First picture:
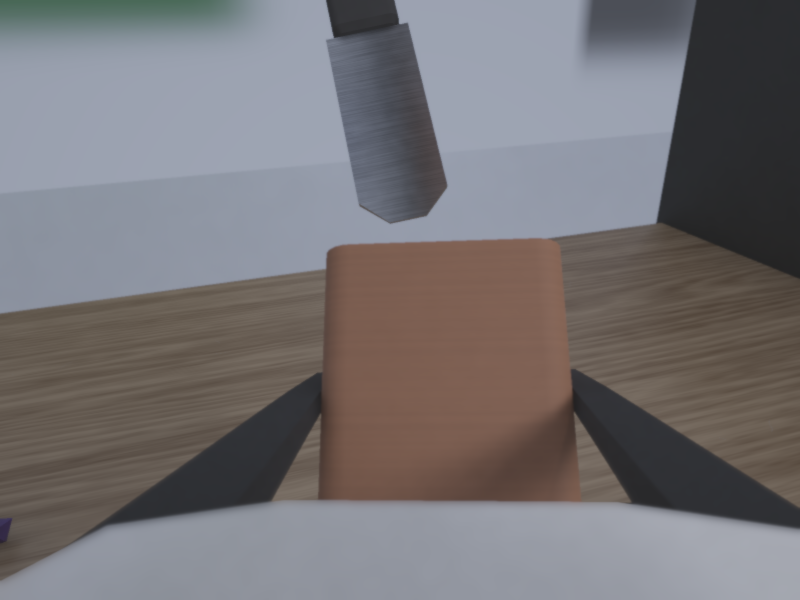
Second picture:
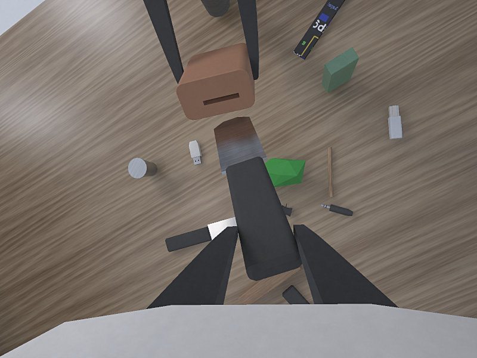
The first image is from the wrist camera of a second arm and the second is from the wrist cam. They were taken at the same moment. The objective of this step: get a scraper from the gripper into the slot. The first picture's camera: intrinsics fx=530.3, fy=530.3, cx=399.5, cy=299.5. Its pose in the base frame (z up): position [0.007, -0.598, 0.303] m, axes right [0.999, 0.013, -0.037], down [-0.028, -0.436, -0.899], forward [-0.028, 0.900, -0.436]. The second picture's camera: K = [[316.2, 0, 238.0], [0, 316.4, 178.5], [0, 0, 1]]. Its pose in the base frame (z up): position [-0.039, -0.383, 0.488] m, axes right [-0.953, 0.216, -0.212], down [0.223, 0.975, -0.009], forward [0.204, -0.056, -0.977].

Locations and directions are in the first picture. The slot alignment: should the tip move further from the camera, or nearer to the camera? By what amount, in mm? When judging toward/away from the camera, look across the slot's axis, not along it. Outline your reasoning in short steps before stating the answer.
The first picture: tip at (408, 219), slot at (428, 266)
The second picture: tip at (230, 119), slot at (221, 99)
Let g be the gap along the axis, d the offset away from the first picture's camera, and s the offset to the right in the first picture
s ≈ -5.6 mm
In the first picture it looks 14.4 mm out along the axis: 0.95 g - 0.31 d - 0.01 s = 14.4
In the second picture it looks 13.6 mm out along the axis: 0.43 g + 0.79 d + 0.44 s = 13.6
Solving: g = 18.5 mm, d = 10.3 mm
Answer: Nearer, 10.3 mm
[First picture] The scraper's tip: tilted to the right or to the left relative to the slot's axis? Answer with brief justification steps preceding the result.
Tip at (408, 219)
50 mm back along its center line: (377, 78)
If it were straight, that would be at (407, 78)
The difference has a component of 29.9 px to the left
At about 3.05 px/mm, that's 29.9 / 3.05 = 9.8 mm
Its rear end leans asin(9.8 / 50) = 11° that way, so its tip points to the right
Answer: Right
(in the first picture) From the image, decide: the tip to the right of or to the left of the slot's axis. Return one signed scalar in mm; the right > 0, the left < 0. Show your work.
Tip at (408, 219), slot at (428, 266)
Gap along the axis ≈ 18.5 mm
Pushed straight in, it lands at (408, 277)
Its miss has a component of 19.7 px to the left
Scale that way ≈ 3.48 px/mm
Offset = 19.7 / 3.48 = 5.7 mm
Answer: -5.7
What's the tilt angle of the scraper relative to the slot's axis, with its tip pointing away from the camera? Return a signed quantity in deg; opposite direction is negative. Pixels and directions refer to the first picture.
+2
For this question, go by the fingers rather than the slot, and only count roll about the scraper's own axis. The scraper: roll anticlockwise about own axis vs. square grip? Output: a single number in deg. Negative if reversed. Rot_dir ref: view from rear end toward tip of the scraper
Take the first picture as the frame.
+12
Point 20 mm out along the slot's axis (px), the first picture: (427, 199)
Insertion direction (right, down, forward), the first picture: [0.00, 0.97, -0.25]
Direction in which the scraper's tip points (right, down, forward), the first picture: [0.20, 0.95, -0.22]
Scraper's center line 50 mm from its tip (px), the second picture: (240, 151)
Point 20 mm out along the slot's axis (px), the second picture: (218, 110)
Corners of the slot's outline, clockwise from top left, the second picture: (202, 101), (238, 92), (239, 97), (204, 105)
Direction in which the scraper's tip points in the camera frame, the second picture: [-0.14, -0.55, 0.82]
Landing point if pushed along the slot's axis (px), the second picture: (231, 108)
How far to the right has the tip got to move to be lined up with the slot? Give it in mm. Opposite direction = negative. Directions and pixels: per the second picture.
-9.6
